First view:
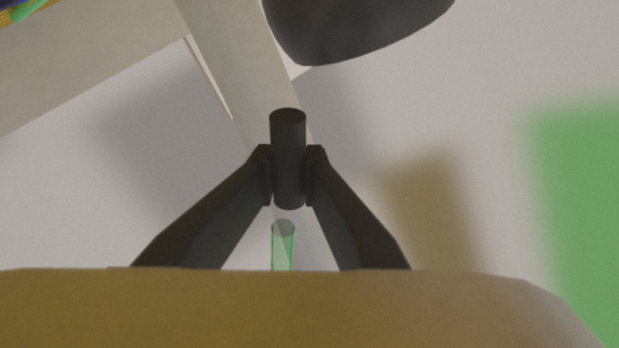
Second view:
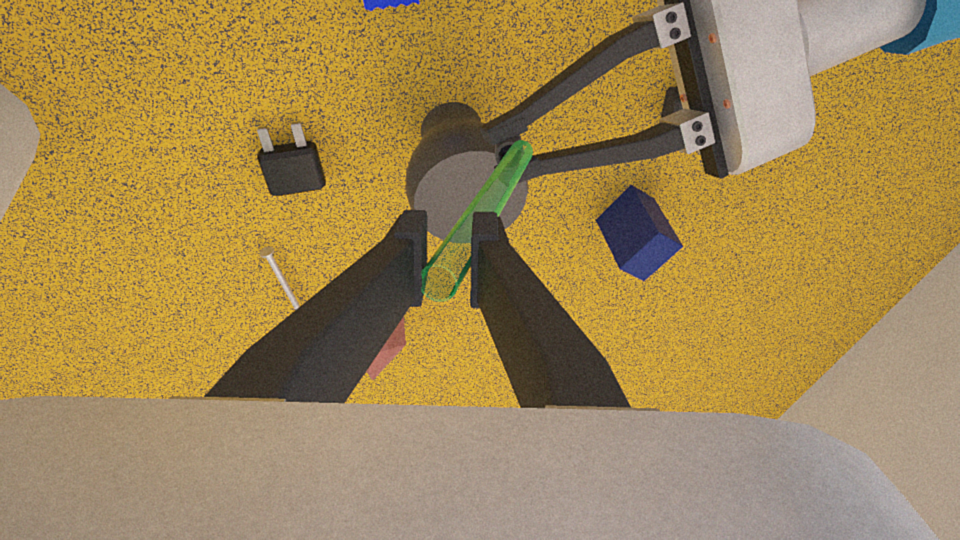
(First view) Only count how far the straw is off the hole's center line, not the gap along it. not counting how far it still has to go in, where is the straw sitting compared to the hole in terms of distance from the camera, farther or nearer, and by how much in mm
nearer, 6 mm
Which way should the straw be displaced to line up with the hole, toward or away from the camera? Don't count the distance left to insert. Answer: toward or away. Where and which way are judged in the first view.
away
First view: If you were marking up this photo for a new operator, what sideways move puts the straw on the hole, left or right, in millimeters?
Right, 3 mm
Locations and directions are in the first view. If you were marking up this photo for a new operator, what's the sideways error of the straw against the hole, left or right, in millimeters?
Left, 3 mm
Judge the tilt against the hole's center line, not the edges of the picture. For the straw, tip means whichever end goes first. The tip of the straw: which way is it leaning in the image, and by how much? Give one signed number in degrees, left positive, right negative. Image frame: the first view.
-3°
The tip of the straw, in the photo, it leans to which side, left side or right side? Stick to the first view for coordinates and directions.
right
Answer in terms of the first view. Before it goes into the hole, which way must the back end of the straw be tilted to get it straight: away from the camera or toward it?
The back end must be tilted 10° toward the camera.
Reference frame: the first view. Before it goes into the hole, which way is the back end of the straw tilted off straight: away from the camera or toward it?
The back end is tilted 10° away from the camera.
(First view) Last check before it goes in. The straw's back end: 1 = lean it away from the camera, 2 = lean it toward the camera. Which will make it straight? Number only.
2
